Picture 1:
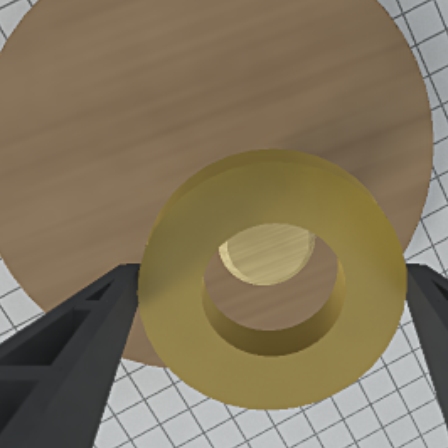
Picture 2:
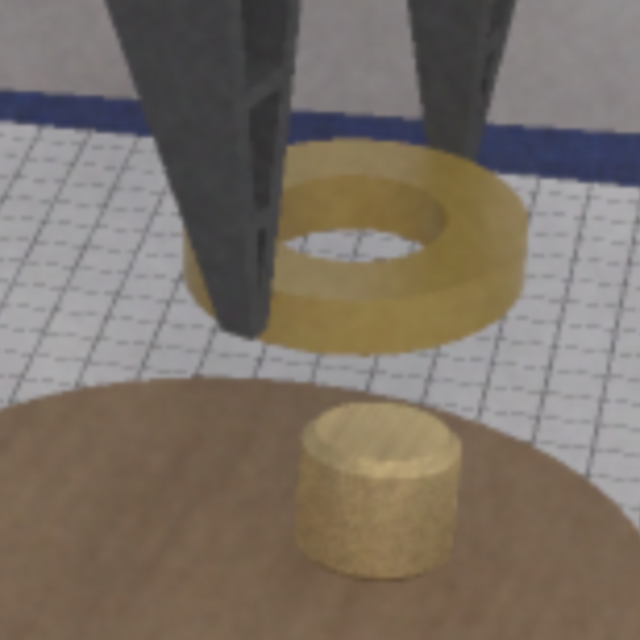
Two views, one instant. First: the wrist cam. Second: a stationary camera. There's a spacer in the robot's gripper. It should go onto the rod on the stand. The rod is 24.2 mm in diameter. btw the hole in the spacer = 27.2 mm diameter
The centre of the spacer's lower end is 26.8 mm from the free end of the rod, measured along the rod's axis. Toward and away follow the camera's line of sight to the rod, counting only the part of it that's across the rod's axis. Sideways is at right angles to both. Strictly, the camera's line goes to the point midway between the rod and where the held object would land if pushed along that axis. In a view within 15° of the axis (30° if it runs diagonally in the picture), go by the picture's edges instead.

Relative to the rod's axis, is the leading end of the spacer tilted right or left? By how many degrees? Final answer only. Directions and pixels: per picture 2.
3° right

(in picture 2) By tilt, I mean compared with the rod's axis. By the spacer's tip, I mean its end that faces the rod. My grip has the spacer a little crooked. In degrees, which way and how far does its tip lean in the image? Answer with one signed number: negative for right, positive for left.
-3°

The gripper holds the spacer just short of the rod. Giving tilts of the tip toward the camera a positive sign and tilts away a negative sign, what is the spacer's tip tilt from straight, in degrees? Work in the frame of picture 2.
-5°

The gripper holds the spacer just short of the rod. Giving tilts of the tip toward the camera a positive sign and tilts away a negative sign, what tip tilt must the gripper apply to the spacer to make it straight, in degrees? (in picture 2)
+5°

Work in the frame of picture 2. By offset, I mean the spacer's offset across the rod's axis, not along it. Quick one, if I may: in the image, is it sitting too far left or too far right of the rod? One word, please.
left
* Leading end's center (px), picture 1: (270, 269)
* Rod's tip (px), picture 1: (268, 242)
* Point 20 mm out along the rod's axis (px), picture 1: (283, 278)
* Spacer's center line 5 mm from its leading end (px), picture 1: (272, 280)
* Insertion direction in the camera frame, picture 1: [-0.16, -0.20, 0.97]
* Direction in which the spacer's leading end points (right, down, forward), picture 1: [-0.06, -0.21, 0.97]
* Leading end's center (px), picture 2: (352, 272)
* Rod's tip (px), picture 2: (382, 431)
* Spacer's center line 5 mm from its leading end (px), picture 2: (353, 244)
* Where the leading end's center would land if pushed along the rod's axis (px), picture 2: (339, 428)
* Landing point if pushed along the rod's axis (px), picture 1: (253, 222)
